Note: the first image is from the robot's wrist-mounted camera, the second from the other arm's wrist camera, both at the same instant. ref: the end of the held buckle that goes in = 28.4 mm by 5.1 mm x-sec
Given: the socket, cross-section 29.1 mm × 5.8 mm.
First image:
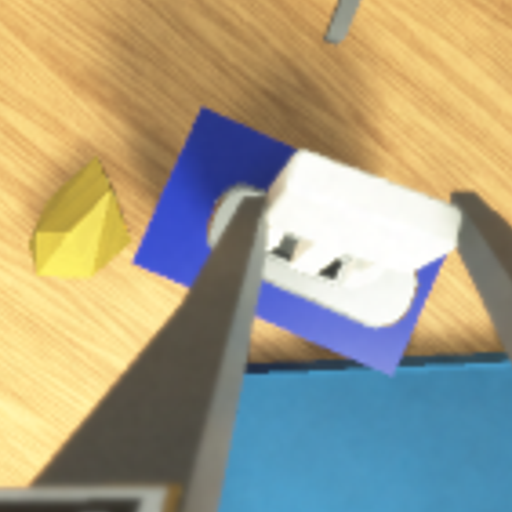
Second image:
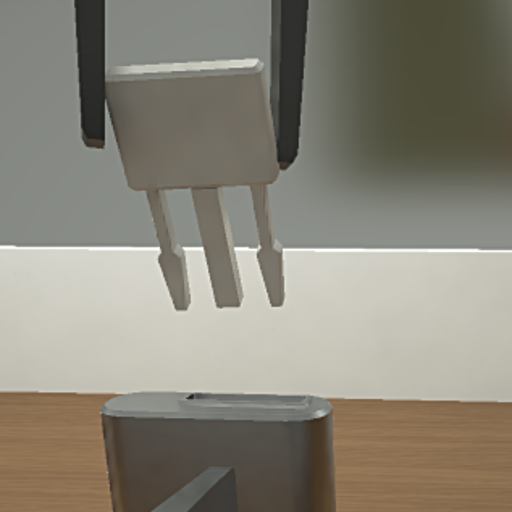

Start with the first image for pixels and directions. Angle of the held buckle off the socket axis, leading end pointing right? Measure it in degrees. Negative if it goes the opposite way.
-9
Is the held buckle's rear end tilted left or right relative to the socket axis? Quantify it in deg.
right, 9°
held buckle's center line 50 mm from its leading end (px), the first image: [373, 202]
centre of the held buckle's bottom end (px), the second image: [230, 303]
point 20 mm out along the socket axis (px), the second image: [240, 316]
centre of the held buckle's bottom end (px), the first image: [304, 260]
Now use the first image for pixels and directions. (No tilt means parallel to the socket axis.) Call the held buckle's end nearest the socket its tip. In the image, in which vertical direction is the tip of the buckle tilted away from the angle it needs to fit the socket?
Down
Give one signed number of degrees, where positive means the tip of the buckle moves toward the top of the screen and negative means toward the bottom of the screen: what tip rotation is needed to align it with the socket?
17
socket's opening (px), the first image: [287, 248]
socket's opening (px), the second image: [245, 397]
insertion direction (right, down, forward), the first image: [-0.08, -0.04, 1.00]
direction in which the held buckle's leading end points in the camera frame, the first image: [-0.23, 0.26, 0.94]
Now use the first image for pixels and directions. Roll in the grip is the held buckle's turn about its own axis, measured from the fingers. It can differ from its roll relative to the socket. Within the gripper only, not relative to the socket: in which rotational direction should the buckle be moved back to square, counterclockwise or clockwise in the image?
Counterclockwise
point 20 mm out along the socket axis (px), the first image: [294, 256]
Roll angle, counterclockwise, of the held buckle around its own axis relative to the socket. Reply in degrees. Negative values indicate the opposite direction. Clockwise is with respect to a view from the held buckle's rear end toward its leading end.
5
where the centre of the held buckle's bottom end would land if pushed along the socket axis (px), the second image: [237, 397]
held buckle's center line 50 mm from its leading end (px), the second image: [184, 82]
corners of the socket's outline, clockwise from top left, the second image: [184, 399], [192, 393], [306, 396], [301, 402]
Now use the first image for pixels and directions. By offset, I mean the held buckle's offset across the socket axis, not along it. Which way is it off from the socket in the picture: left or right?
Right
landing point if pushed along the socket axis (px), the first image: [295, 251]
